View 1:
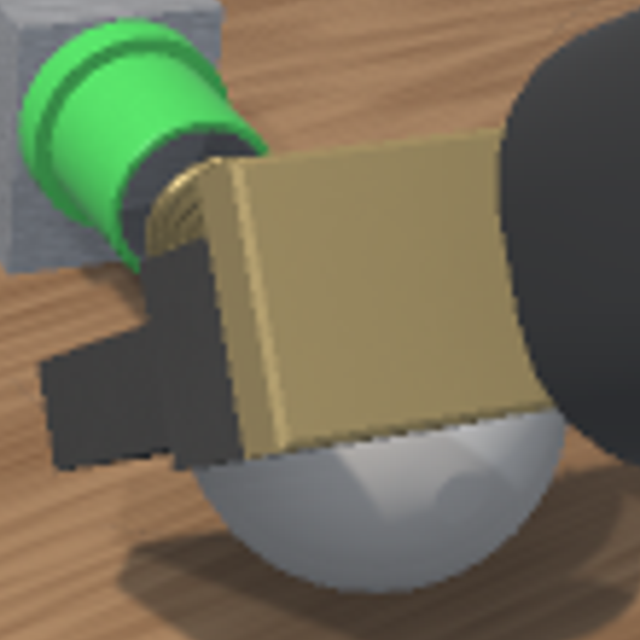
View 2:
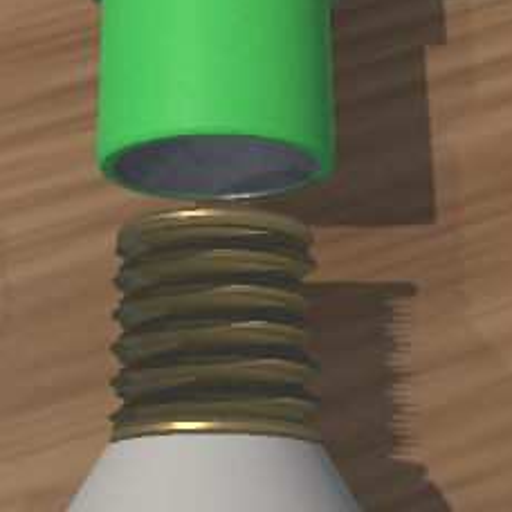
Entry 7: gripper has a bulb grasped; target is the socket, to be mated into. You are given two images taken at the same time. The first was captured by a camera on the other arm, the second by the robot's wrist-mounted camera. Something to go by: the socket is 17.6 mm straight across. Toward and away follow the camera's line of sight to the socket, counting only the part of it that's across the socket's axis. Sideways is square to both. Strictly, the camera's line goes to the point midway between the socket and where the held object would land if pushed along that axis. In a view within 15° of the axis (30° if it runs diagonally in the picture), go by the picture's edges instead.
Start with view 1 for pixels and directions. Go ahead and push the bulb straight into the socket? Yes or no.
Yes. It's lined up and straight, so slide it straight in.
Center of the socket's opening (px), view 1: [194, 202]
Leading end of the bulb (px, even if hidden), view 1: [213, 223]
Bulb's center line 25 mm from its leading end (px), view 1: [311, 331]
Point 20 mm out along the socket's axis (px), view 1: [270, 285]
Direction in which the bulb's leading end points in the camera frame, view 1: [-0.33, -0.48, 0.82]
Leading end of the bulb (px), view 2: [215, 231]
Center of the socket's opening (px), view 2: [216, 169]
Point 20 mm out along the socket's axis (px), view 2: [216, 419]
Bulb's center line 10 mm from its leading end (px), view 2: [215, 356]
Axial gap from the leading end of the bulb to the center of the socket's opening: 5.3 mm
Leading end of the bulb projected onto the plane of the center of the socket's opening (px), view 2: [215, 169]
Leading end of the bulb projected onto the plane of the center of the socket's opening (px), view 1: [194, 202]
